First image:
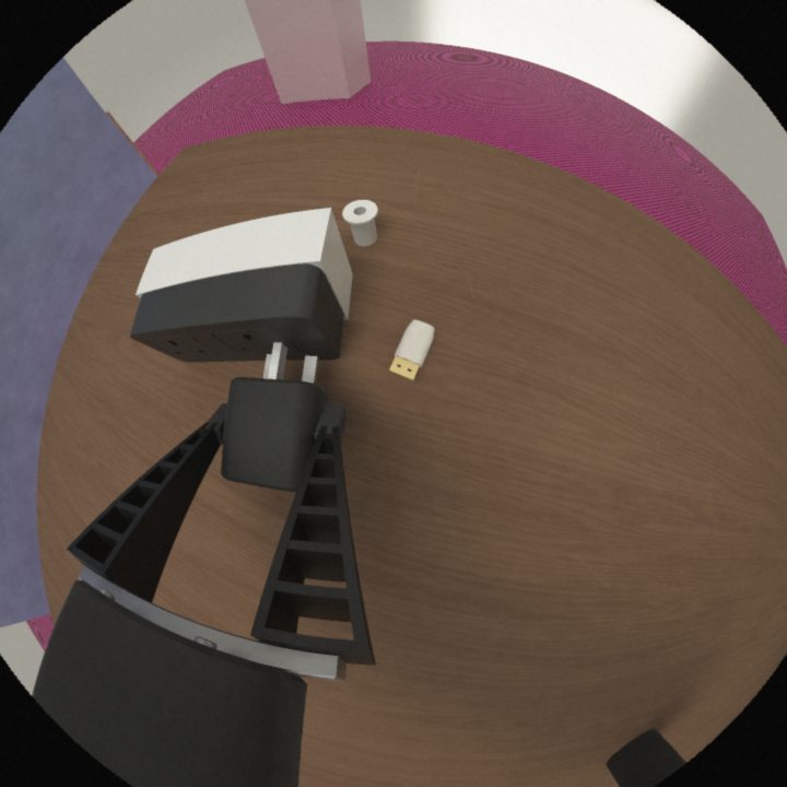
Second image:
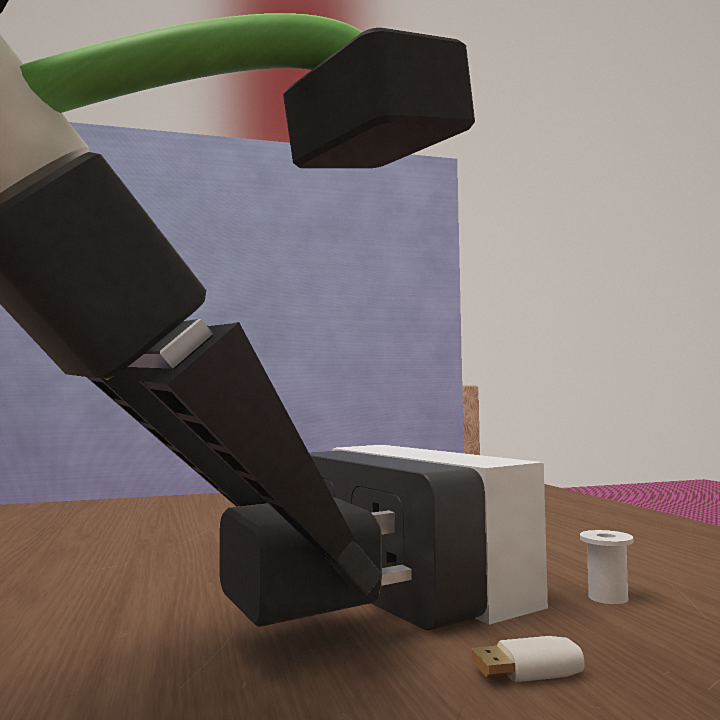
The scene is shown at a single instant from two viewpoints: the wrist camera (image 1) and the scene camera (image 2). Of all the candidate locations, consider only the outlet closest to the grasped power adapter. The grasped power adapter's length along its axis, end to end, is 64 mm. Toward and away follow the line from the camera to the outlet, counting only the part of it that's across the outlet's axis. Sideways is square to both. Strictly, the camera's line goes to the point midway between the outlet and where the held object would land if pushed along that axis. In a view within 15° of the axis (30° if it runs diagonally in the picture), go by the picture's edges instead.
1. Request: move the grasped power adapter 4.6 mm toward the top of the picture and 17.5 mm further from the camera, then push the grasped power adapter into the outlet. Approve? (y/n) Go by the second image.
No. Tilt the grasped power adapter's back end 2° nearer to the camera, pivoting on its tip. Roll it 3° anticlockwise, as seen from its back end. Then make that move, and guide it straight in.
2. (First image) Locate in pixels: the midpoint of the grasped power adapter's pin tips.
(286, 349)
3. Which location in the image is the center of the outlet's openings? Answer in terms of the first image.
(256, 342)
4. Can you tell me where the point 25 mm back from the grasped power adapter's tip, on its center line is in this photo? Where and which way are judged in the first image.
(279, 400)
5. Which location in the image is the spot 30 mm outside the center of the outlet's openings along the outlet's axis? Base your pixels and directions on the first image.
(248, 400)
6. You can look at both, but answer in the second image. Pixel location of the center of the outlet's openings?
(376, 531)
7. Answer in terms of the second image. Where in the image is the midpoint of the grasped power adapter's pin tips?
(392, 540)
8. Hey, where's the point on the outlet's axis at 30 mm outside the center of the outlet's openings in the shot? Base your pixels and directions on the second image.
(314, 540)
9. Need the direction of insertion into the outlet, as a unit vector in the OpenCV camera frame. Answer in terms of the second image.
[0.85, 0.02, 0.53]
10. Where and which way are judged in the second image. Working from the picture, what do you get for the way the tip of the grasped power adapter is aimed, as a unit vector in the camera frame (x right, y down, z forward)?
[0.86, 0.01, 0.50]
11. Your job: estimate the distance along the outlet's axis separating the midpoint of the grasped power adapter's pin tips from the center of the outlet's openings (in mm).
4.2
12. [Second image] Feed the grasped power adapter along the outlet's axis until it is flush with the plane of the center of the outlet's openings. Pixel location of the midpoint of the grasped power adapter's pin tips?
(401, 538)
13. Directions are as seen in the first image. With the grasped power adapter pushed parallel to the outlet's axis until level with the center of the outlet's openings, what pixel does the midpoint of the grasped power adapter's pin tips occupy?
(287, 341)
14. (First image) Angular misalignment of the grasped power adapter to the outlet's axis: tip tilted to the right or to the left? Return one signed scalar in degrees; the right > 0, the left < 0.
2
